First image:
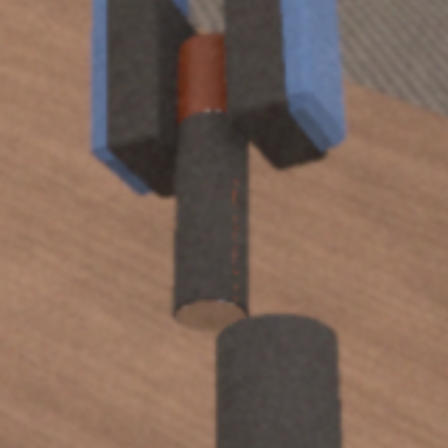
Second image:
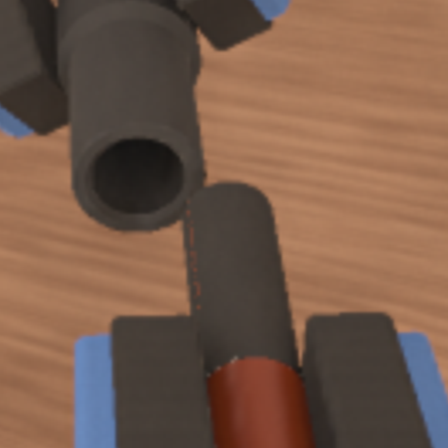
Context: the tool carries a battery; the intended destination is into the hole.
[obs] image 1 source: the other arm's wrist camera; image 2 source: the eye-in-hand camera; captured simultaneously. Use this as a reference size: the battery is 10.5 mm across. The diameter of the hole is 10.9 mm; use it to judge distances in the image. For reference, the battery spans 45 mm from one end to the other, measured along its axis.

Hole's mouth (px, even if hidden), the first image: [276, 338]
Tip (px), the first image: [210, 316]
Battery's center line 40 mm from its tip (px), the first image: [213, 74]
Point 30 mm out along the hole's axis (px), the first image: [271, 144]
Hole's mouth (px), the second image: [138, 180]
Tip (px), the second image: [227, 216]
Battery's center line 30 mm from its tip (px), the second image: [252, 398]
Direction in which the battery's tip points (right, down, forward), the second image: [-0.01, -0.52, 0.85]
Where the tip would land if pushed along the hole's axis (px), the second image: [222, 187]
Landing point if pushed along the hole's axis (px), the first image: [210, 355]
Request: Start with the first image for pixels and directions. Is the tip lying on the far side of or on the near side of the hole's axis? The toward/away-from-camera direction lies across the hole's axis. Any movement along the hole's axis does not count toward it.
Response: Far side
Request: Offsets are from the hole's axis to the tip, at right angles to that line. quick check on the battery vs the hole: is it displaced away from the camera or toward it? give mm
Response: away from the camera, 4.9 mm
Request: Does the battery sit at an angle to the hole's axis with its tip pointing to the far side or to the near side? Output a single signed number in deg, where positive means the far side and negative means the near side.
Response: 0
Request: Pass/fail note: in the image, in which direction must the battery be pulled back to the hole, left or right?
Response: Right
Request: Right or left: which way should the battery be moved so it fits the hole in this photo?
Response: right
